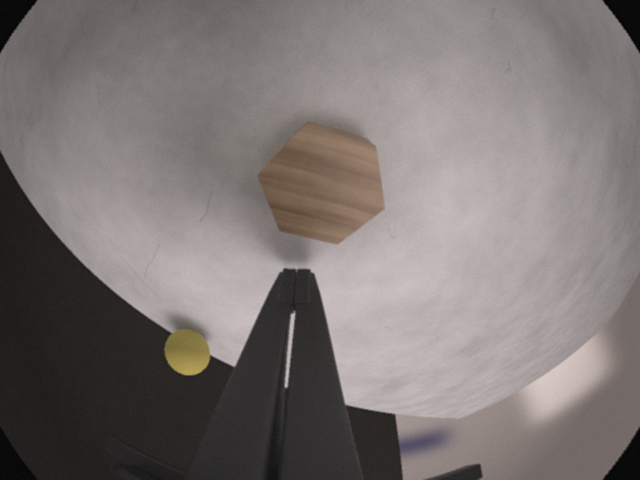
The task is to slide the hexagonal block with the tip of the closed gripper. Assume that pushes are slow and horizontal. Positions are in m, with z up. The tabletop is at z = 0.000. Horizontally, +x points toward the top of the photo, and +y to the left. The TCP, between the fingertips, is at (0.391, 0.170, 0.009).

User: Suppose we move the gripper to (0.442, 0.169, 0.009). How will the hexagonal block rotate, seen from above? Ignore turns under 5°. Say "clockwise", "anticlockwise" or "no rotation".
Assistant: clockwise

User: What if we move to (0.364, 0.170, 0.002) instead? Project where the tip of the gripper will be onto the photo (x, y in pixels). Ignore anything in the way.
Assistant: (301, 299)
